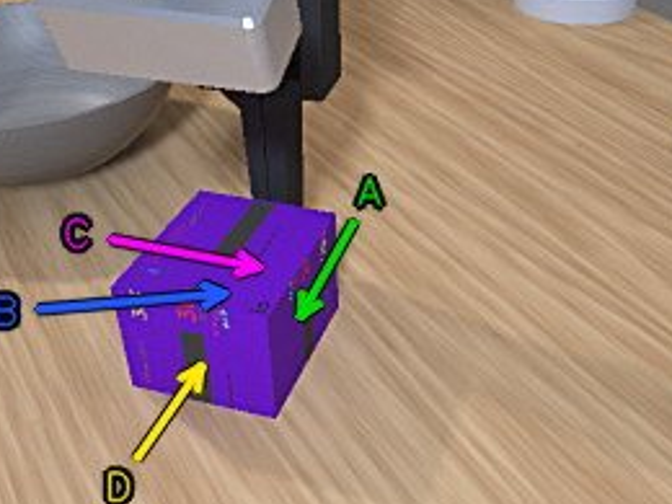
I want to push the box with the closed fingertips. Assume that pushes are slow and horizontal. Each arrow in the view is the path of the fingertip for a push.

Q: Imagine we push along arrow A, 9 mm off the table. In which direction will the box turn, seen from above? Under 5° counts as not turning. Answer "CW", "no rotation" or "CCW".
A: CW
